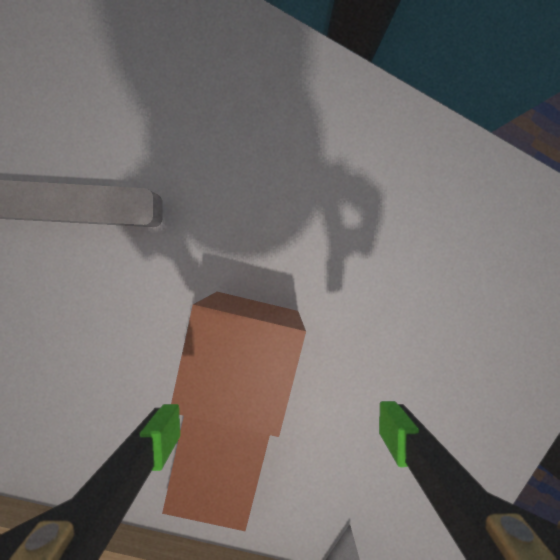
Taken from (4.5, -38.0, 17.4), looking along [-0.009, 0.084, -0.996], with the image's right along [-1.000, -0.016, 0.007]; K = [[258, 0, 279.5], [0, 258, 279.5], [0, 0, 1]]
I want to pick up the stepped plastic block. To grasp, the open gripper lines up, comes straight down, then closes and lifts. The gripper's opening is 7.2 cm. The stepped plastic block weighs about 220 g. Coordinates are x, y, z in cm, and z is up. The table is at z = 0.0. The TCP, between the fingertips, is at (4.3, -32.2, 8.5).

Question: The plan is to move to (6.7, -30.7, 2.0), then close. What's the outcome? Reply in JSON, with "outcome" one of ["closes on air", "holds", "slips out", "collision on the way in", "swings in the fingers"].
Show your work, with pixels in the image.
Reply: Open fingertips: (181, 377) and (298, 375)
Their height above the table: 2.0 cm
Way in: clear.
The fingers overlap it by 2.9 cm from their tips.
Width at the pads: 6.0 cm
Once gripped, the pads press on it about 5° from head-on.
Weight: about 220 g
Center of mass: (235, 389), 0.9 cm horizontally from the middle of where it's gripped
The pads can hold that.
Answer: {"outcome": "holds"}

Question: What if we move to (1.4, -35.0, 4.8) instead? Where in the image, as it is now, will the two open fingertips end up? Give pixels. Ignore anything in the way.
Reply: (266, 321) and (411, 320)

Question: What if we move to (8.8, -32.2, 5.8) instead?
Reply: (105, 383) and (261, 381)

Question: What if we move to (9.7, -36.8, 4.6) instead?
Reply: (99, 282) and (245, 281)

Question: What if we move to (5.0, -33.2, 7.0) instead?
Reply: (177, 376) and (350, 374)

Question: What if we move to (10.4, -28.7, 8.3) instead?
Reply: (23, 504) and (214, 501)

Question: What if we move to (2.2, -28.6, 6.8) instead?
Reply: (244, 475) and (409, 472)

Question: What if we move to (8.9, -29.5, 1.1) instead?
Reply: (152, 388) and (262, 387)

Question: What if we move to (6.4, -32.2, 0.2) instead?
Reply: (195, 344) and (301, 342)
